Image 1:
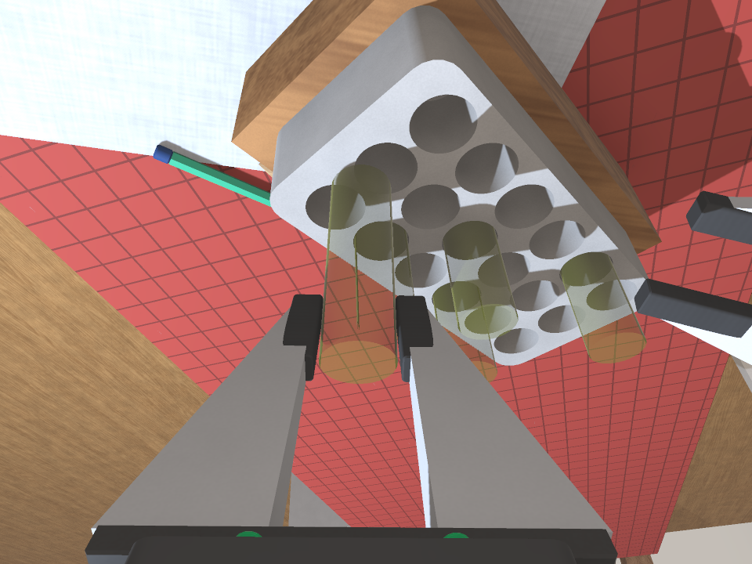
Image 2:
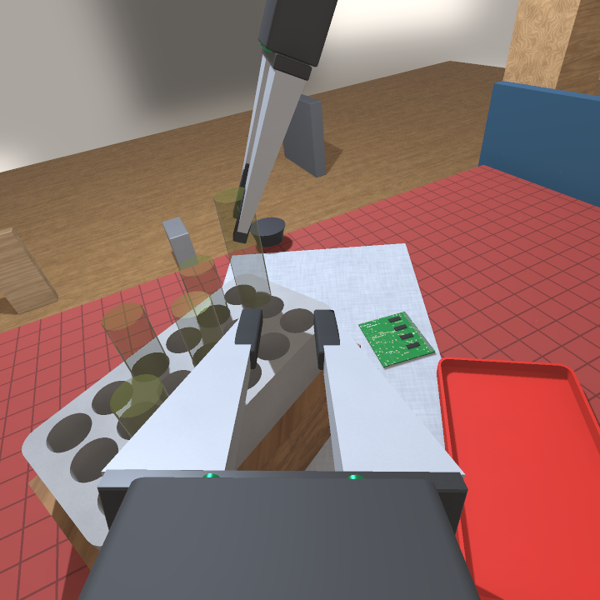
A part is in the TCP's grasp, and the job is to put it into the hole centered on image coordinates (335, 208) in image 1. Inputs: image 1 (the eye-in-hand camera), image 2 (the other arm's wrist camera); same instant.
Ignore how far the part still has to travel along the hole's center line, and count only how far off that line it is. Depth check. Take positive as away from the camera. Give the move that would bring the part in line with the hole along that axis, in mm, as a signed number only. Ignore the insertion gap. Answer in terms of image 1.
+13.0
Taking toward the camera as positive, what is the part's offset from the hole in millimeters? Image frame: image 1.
13.0 mm
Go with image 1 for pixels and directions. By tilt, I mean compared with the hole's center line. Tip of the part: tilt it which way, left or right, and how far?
2° to the left
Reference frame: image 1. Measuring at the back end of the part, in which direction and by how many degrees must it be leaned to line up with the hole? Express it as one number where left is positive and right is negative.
-2°
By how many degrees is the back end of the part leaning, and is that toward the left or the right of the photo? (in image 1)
2°, toward the left.
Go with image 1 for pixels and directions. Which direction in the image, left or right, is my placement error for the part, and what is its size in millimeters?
Right, 11.4 mm
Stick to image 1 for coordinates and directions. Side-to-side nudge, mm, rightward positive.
-11.4 mm
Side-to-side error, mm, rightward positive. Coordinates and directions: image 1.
11.4 mm
